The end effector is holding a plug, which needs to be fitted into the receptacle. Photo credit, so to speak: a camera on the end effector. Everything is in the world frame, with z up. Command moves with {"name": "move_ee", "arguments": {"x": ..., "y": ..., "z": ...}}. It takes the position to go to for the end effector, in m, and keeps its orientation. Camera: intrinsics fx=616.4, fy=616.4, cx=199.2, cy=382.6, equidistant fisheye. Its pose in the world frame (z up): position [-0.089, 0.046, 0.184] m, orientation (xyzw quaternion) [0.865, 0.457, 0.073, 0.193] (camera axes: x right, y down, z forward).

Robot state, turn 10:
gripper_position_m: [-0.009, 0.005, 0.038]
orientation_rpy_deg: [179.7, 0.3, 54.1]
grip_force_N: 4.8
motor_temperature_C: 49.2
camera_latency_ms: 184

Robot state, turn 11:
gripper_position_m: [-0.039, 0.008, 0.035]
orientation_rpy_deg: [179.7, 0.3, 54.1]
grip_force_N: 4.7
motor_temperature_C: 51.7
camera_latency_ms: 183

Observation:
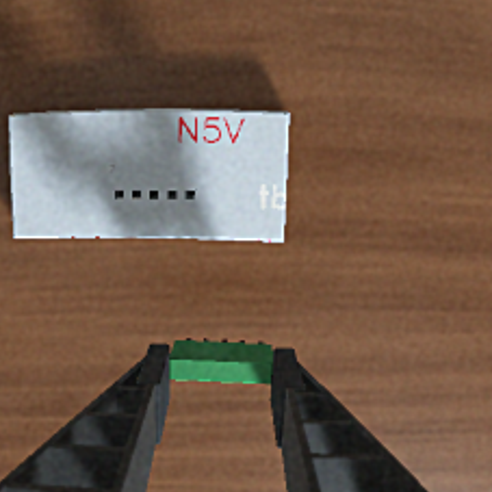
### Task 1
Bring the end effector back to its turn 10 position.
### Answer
{"name": "move_ee", "arguments": {"x": -0.009, "y": 0.005, "z": 0.038}}
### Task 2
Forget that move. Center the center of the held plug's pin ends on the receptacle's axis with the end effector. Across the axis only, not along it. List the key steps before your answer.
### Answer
Now at [-0.039, 0.008, 0.035]
Move by [-0.045, 0.007, 0.000]
x: -0.039 - 0.045 = -0.084
y: 0.008 + 0.007 = 0.015
z: 0.035 + 0.000 = 0.035
Answer: {"name": "move_ee", "arguments": {"x": -0.084, "y": 0.015, "z": 0.035}}
